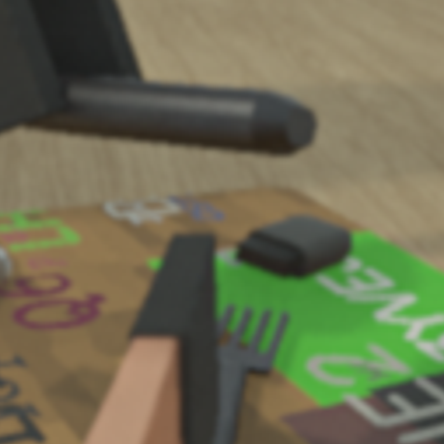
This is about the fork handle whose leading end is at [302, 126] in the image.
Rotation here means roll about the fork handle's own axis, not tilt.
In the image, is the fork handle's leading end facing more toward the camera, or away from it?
Toward

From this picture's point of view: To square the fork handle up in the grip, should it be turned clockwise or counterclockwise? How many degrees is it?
Counterclockwise, 16.3 deg
